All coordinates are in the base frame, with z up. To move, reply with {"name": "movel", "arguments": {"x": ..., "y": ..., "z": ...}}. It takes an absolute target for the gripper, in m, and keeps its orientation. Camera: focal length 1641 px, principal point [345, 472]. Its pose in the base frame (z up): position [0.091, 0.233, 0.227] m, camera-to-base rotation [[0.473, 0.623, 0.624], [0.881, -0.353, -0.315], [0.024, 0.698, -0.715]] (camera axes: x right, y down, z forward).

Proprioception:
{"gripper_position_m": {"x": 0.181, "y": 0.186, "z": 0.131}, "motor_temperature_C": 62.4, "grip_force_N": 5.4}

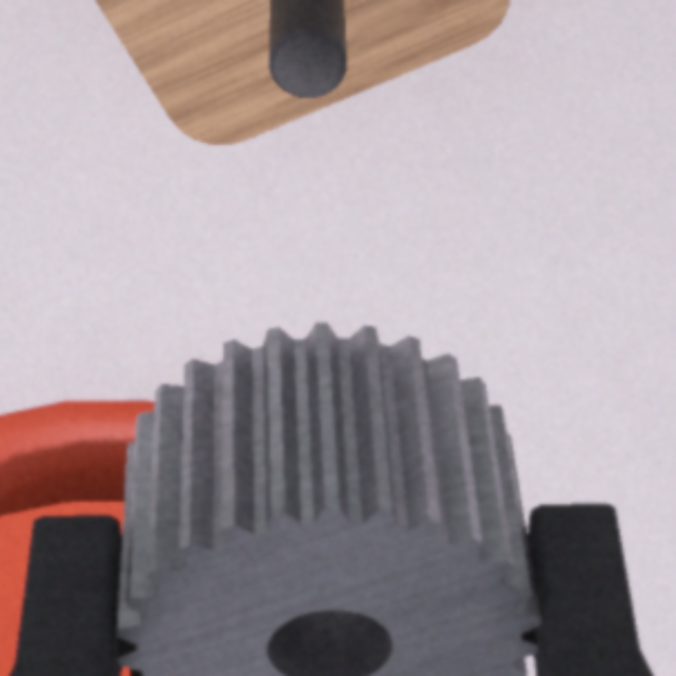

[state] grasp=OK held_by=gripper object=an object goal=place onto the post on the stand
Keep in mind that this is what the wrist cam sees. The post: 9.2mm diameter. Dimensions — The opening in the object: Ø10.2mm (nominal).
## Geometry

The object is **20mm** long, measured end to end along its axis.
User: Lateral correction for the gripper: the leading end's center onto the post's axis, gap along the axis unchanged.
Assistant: {"name": "movel", "arguments": {"x": 0.179, "y": 0.186, "z": 0.131}}
